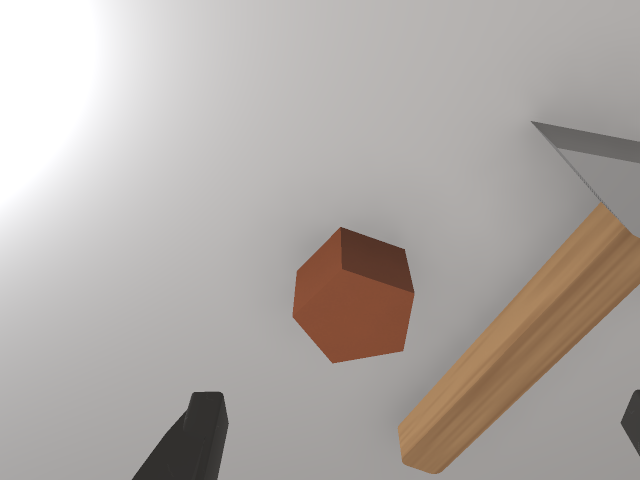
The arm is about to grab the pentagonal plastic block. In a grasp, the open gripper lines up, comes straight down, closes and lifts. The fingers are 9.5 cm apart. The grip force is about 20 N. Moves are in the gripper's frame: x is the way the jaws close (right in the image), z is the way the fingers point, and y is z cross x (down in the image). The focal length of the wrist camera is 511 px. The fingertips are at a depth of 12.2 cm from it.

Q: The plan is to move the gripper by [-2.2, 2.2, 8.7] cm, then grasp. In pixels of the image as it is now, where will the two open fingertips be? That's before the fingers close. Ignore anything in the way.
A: [217, 272] and [450, 269]

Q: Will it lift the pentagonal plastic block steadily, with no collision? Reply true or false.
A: true

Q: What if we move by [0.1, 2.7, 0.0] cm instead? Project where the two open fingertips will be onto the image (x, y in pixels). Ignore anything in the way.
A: [243, 475] and [600, 475]

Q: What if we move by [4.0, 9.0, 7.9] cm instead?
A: [365, 402] and [573, 401]
